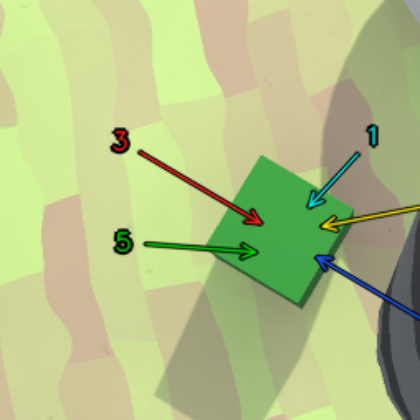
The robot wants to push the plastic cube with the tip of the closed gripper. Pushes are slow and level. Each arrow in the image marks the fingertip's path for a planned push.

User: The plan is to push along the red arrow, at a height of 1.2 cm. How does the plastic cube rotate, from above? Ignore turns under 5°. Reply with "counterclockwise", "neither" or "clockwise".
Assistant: neither
